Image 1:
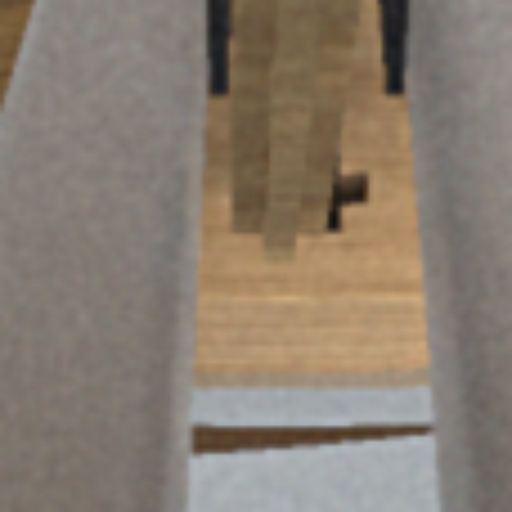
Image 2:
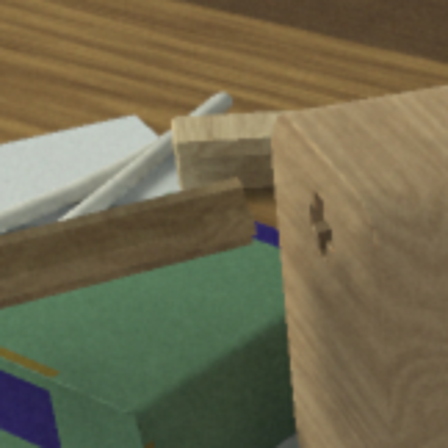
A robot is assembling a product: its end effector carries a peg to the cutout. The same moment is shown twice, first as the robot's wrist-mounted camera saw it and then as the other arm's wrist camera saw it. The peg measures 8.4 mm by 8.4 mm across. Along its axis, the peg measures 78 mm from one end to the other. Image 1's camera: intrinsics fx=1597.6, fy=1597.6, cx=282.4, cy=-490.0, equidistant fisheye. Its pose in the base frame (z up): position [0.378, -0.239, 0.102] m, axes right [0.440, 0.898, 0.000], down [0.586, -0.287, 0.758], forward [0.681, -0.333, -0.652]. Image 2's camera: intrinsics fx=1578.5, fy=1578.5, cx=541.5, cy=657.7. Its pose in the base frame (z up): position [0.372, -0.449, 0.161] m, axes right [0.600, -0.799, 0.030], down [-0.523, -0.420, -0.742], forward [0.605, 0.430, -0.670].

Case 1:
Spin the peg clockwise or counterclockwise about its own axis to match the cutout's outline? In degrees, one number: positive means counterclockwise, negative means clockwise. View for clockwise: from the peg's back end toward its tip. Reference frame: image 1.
0
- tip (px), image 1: (278, 220)
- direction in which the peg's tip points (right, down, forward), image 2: [0.90, -0.32, 0.28]
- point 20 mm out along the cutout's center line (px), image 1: (328, 124)

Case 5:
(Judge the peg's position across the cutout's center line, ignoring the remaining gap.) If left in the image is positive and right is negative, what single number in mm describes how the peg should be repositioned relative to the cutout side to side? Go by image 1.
-4 mm

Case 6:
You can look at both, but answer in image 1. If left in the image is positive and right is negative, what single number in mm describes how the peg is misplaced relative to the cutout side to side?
+4 mm

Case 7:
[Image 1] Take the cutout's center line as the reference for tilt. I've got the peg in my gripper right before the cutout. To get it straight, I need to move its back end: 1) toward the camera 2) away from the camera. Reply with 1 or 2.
1
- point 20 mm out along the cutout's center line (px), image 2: (181, 254)

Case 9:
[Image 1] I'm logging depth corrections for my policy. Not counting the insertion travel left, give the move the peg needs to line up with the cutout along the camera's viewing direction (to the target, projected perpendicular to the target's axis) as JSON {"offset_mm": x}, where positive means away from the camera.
{"offset_mm": 7}
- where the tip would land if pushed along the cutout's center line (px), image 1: (278, 251)
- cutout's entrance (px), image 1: (323, 187)
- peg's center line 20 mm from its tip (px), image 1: (284, 138)
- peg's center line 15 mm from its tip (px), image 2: (134, 238)
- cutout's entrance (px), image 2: (320, 226)
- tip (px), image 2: (245, 210)
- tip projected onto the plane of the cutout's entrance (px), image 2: (328, 194)

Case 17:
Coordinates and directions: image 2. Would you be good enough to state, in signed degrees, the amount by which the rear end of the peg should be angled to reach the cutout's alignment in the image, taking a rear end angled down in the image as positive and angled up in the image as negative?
-3°

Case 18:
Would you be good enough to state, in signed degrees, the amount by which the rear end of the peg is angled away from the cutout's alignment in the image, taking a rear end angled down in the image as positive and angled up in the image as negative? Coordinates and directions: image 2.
+3°

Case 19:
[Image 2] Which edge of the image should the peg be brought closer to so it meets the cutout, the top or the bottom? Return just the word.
bottom

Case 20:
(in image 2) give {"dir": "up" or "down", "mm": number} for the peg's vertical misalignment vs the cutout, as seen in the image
{"dir": "up", "mm": 4}
